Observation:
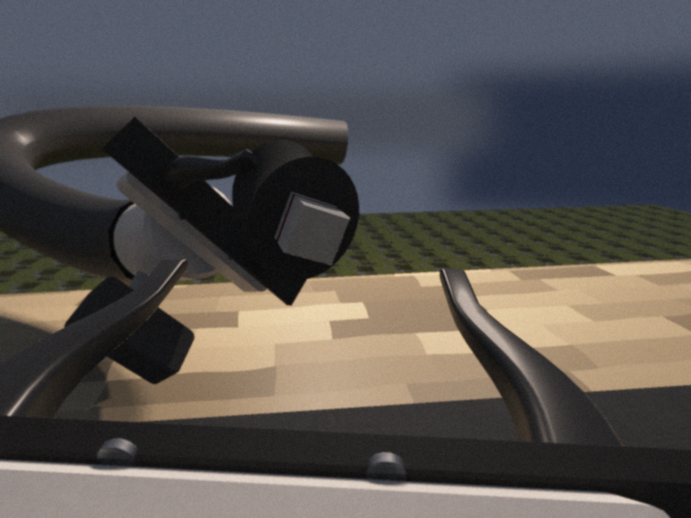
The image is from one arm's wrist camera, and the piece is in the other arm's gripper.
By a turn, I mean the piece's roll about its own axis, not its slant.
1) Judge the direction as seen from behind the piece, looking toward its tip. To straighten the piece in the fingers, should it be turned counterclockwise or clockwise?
Counterclockwise
